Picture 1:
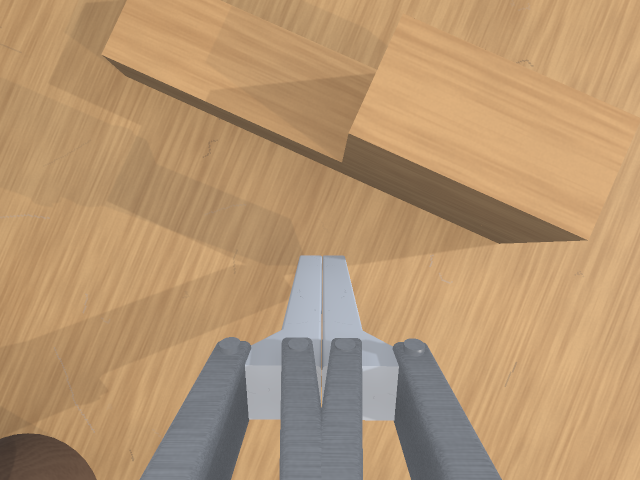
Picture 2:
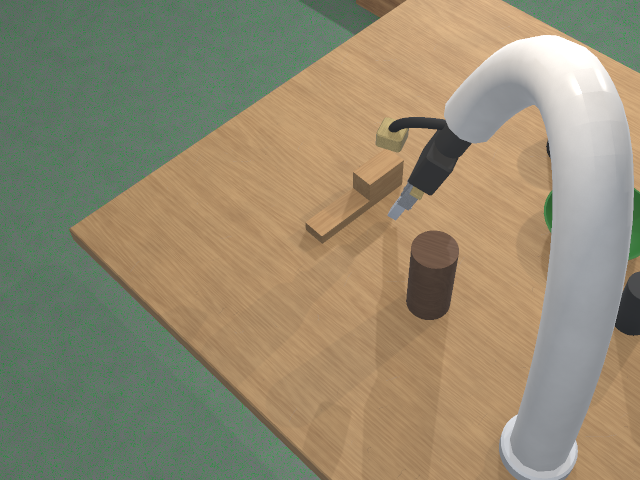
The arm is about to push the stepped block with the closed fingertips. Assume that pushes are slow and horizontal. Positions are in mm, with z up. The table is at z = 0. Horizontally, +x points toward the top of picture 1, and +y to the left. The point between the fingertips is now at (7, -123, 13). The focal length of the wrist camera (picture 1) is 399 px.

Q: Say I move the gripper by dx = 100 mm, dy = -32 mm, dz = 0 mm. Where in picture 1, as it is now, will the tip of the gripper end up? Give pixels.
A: (407, 5)

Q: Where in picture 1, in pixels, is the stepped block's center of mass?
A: (387, 124)

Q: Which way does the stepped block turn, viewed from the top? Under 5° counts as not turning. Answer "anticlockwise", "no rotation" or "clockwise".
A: clockwise

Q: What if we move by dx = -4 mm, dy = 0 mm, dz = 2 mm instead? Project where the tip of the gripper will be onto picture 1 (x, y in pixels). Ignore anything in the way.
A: (322, 284)

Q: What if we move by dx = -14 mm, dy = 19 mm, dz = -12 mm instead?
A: (274, 309)

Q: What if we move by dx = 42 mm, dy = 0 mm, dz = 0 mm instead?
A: (322, 159)
